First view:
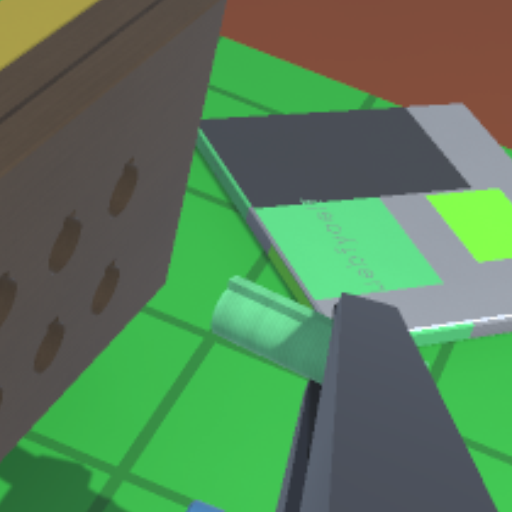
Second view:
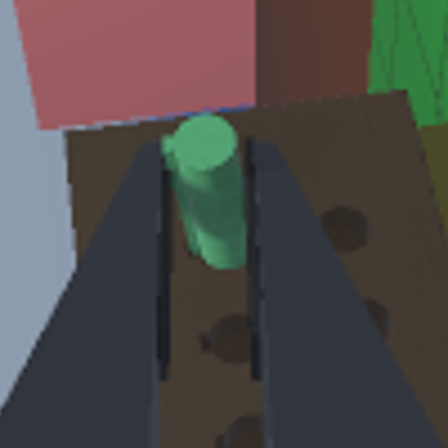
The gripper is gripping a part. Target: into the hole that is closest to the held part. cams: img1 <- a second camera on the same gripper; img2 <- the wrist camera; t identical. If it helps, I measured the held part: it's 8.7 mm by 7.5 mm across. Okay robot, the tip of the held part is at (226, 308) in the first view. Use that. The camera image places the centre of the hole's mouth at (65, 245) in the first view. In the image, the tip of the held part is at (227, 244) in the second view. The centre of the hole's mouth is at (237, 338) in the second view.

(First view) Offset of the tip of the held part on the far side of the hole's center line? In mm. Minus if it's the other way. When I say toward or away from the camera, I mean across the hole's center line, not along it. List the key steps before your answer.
The first view: leading end at (226, 308), hole at (65, 245)
The second view: leading end at (227, 244), hole at (237, 338)
Let g be the gap along the axis, d the offset away from the first view's camera, and s the offset downward in the first view
s ≈ -1.5 mm
In the first view it looks 22.9 mm out along the axis: 0.94 g + 0.34 d = 22.9
In the second view it looks 12.8 mm out along the axis: 0.48 g + 0.73 d - 0.48 s = 12.8
Solving: g = 24.1 mm, d = 0.7 mm
Answer: 0.7
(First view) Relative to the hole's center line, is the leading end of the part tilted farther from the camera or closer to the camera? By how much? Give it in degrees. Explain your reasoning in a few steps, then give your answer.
If it were straight, the part would be seen about 77° from end-on
It's seen about 69° from end-on
Its back end leans 77 - 69 = 8° closer to the camera, so its leading end points farther from the camera
Answer: farther, 8°
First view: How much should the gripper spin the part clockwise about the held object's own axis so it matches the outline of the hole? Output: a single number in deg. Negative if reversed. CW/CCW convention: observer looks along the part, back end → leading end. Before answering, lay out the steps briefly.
Across its leading end, its midline runs from (220, 335) to (231, 281)
Matched to the hole, that would run from (222, 333) to (229, 282)
So it's rolled about 7° clockwise
Answer: -7
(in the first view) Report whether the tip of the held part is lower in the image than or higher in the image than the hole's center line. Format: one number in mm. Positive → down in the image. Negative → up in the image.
-1.5
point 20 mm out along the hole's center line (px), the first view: (193, 306)
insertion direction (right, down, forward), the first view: [-0.90, -0.42, 0.15]
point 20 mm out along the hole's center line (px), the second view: (235, 268)
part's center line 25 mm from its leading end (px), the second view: (208, 157)
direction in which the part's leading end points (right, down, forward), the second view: [0.13, 0.46, 0.88]
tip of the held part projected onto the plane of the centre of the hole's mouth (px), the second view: (230, 330)
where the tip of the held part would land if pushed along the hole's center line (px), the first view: (71, 236)
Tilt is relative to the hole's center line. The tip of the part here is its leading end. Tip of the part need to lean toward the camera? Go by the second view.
Yes
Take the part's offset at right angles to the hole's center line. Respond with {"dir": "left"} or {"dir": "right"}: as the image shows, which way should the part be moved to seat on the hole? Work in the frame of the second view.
{"dir": "right"}
